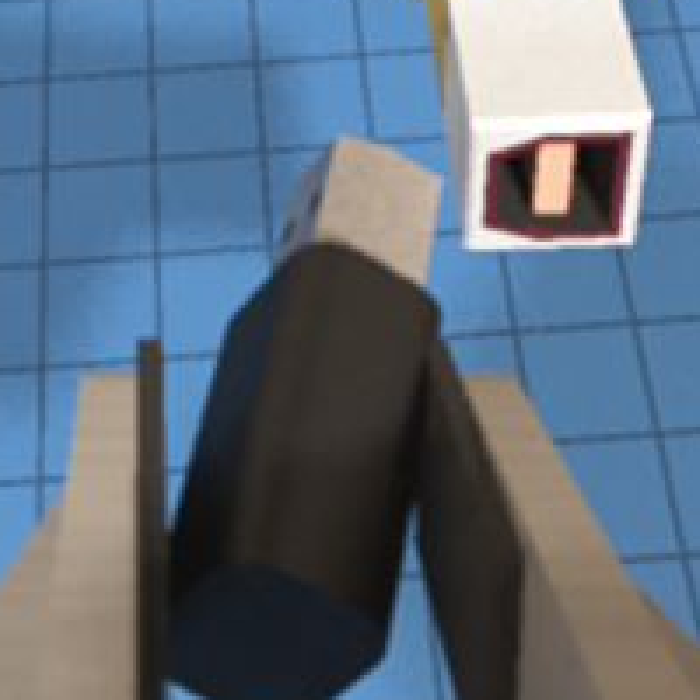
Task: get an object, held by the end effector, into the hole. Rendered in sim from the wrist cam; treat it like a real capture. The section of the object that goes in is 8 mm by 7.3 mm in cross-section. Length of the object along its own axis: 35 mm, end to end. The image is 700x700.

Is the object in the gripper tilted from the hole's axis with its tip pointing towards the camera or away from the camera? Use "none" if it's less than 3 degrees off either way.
away

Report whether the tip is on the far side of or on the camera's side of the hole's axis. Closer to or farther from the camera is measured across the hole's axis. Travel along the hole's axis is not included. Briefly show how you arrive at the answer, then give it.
Tip at (363, 183), hole at (555, 187)
Gap along the axis ≈ 1.1 mm
Pushed straight in, it lands at (362, 170)
Its miss has a component of 44.3 px towards the camera
Scale that way ≈ 10.32 px/mm
Offset = 44.3 / 10.32 = 4.3 mm
Answer: camera's side

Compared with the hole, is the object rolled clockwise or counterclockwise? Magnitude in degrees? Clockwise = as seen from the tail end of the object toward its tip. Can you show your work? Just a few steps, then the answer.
Across its tip, its midline runs from (317, 156) to (409, 210)
Matched to the hole, that would run from (309, 176) to (418, 190)
So it's rolled about 31° clockwise
Answer: 31 degrees clockwise

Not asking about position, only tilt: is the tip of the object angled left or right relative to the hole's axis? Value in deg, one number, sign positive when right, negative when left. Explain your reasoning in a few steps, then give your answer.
Tip at (363, 183)
30 mm back along its center line: (279, 569)
If it were straight, that would be at (409, 597)
The difference has a component of 122.4 px left
At about 18.55 px/mm, that's 122.4 / 18.55 = 6.6 mm
Its tail end leans asin(6.6 / 30) = 13° that way, so its tip points right
Answer: 13
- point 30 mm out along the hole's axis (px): (643, 593)
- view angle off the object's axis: 44 degrees
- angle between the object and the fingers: 28 degrees
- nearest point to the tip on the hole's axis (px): (558, 200)
